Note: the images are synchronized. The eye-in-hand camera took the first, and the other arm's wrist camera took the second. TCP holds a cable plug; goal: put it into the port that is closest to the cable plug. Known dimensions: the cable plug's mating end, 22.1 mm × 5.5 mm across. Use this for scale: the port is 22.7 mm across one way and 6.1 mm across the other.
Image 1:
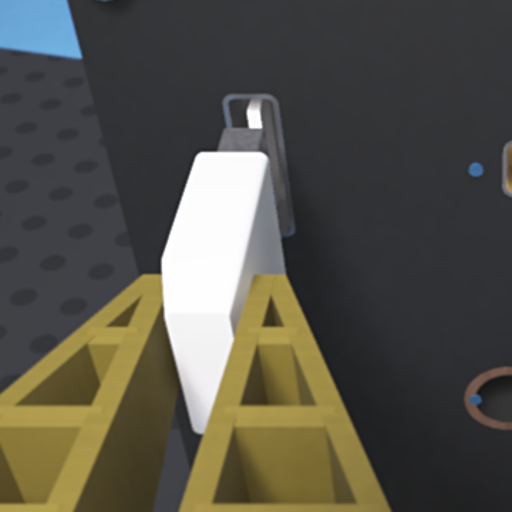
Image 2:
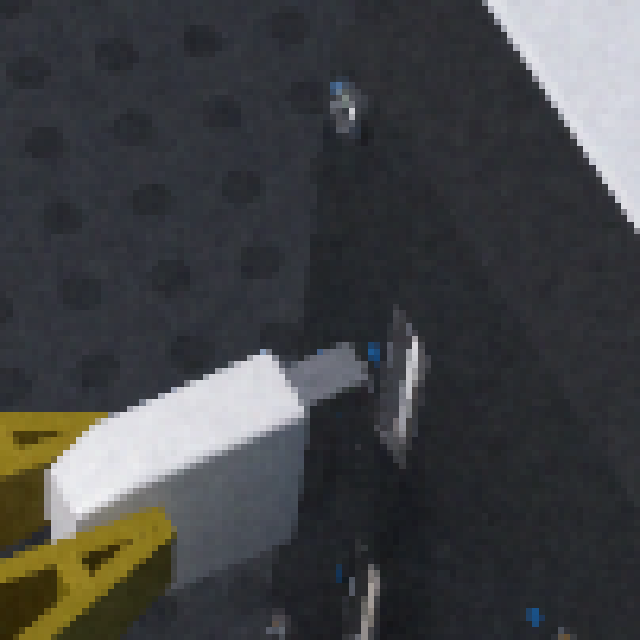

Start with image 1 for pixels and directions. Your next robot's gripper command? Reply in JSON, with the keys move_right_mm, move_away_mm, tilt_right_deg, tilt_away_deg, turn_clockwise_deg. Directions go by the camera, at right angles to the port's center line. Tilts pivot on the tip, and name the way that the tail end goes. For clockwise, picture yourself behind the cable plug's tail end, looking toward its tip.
{"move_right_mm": -0.1, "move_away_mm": -0.2, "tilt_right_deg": 0, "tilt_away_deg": 0, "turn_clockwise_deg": 0}
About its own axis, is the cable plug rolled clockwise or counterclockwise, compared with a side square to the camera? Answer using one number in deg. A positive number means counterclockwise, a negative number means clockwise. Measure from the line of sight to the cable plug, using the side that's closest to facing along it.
+18
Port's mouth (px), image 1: [260, 168]
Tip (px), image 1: [255, 195]
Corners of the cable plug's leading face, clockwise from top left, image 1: [223, 126], [264, 126], [284, 258], [246, 258]
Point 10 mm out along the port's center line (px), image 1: [250, 211]
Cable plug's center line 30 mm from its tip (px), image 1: [217, 347]
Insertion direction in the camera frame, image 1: [0.00, -0.66, 0.75]
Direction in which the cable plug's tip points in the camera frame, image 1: [0.00, -0.66, 0.75]
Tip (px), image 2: [351, 417]
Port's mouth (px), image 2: [400, 394]
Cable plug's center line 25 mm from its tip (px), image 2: [144, 506]
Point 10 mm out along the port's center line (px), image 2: [318, 429]
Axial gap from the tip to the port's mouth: 6.1 mm
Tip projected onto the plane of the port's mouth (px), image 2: [400, 396]
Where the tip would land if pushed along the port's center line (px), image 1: [261, 170]
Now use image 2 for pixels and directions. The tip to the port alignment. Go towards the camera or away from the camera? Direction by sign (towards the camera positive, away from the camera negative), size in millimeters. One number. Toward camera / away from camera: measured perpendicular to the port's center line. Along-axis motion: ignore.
+0.1
